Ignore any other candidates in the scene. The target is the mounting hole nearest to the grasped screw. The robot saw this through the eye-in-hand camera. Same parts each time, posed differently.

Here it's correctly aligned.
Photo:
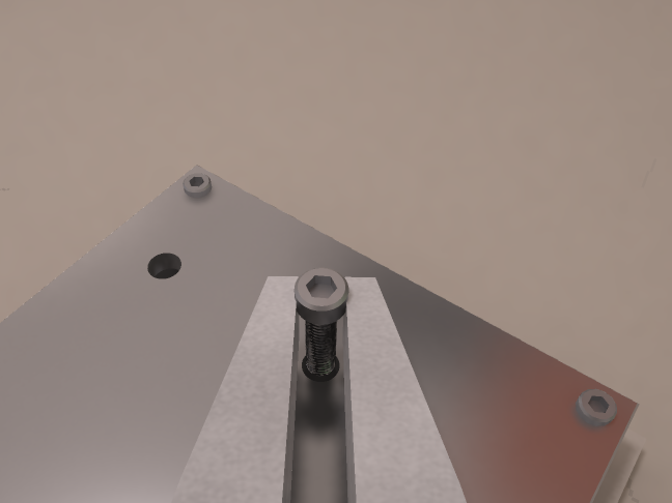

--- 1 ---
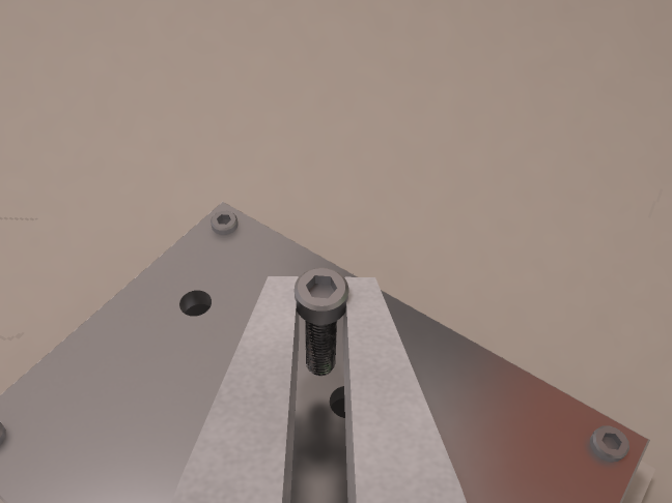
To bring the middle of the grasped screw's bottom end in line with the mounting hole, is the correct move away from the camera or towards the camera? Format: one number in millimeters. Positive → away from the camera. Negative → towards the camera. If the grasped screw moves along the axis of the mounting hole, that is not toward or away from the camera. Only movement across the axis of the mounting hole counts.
-2.0
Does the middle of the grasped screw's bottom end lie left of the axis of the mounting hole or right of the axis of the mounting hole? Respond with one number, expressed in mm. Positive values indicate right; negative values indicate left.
-5.0
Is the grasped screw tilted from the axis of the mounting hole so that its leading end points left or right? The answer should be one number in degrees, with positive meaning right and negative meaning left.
0
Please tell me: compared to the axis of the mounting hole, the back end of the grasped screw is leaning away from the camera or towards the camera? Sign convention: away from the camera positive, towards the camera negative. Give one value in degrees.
0

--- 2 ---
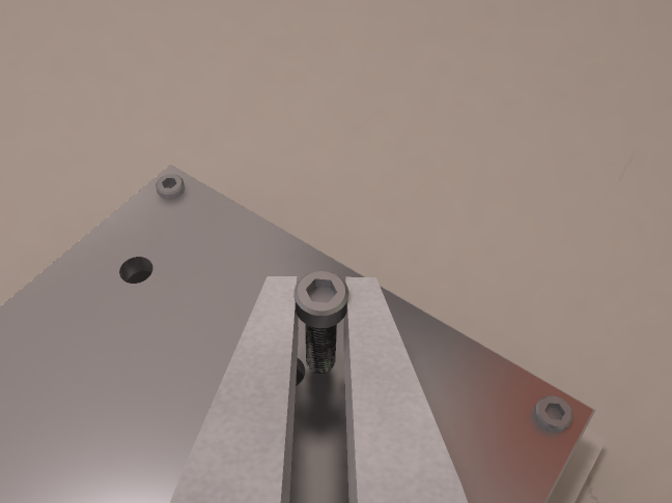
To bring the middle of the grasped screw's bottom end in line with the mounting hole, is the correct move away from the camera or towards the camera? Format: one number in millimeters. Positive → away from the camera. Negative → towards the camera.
-0.1
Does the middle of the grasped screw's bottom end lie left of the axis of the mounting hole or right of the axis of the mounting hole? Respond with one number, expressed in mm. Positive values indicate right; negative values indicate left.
5.9
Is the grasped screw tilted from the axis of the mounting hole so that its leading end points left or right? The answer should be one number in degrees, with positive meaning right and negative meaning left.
0
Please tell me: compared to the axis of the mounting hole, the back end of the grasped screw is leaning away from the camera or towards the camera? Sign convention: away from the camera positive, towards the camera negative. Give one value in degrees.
0

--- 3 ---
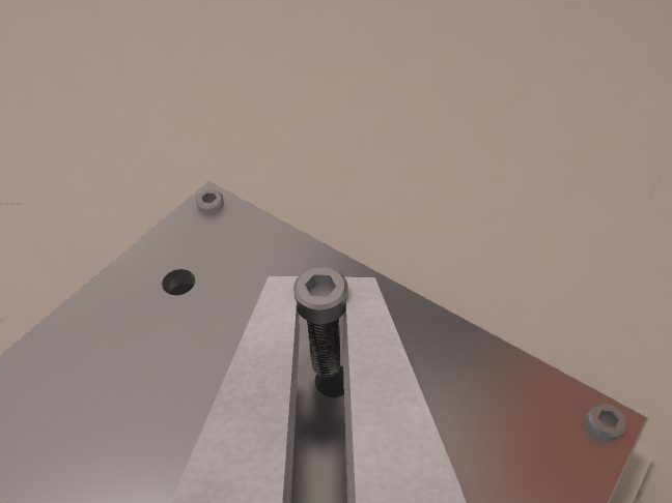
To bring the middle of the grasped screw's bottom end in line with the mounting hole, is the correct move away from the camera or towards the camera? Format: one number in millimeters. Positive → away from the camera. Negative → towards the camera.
-1.0
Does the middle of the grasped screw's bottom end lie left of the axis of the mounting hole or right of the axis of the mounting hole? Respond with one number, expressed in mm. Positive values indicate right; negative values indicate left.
-1.3
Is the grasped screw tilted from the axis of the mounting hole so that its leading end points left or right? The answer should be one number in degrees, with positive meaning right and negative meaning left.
2
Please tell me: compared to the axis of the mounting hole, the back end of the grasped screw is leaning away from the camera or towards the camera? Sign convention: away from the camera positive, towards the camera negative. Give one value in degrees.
1

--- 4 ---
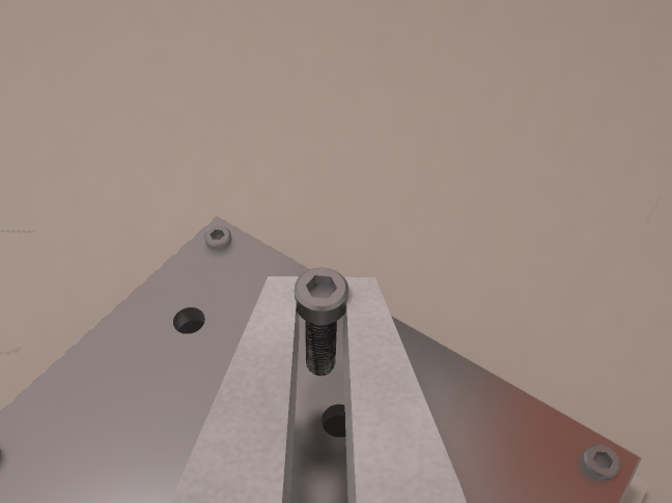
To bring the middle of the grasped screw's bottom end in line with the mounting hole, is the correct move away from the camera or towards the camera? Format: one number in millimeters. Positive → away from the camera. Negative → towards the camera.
-4.9
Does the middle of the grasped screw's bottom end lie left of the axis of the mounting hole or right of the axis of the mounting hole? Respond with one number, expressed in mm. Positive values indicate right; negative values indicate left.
-3.3
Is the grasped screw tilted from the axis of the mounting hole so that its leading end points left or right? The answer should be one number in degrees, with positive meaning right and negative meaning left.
-1
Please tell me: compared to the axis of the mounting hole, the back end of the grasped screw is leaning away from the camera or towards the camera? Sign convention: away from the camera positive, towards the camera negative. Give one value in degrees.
1

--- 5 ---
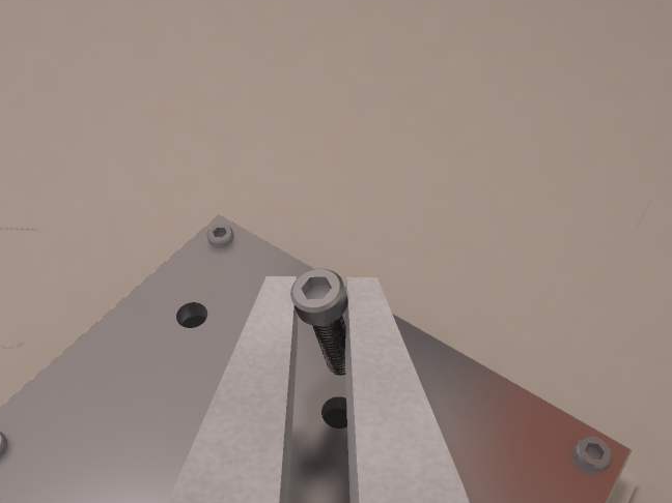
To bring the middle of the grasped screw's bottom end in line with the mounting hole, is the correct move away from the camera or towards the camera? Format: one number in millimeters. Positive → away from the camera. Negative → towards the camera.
-2.4
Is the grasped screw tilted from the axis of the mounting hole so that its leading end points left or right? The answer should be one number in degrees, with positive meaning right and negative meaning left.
11

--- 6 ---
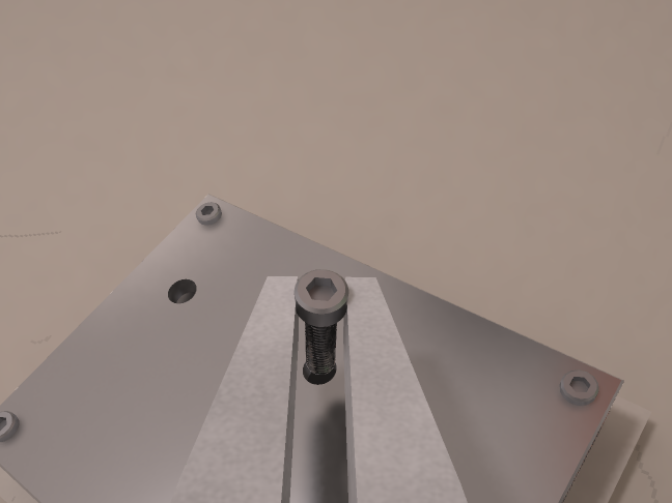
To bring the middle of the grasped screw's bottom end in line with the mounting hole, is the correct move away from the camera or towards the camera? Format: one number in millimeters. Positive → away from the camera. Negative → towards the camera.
4.5
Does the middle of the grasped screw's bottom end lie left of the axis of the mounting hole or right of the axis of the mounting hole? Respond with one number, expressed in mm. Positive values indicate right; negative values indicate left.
0.5
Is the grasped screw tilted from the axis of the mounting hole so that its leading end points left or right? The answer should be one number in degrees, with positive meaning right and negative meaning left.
-10
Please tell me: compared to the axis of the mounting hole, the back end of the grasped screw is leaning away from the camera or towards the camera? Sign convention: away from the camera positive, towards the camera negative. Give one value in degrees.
-4

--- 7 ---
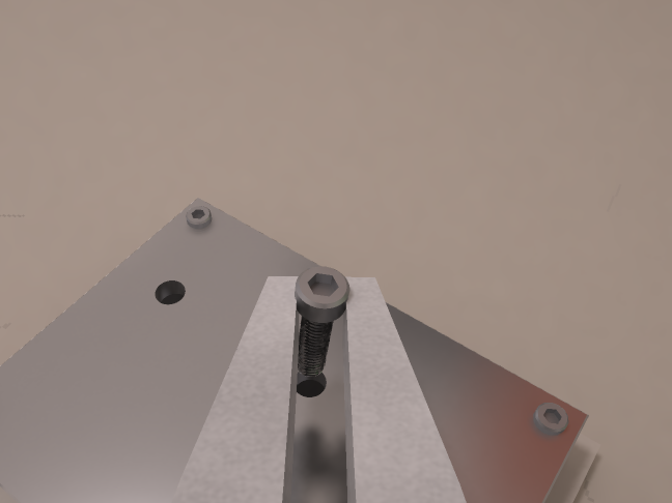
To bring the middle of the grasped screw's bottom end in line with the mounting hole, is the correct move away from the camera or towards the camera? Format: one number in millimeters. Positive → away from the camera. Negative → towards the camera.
4.7
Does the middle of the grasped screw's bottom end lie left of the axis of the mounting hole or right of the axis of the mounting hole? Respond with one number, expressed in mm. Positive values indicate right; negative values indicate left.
0.1
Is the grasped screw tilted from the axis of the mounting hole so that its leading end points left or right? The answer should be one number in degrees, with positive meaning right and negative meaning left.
-5
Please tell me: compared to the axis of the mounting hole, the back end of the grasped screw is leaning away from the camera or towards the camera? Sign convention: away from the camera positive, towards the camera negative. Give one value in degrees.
2
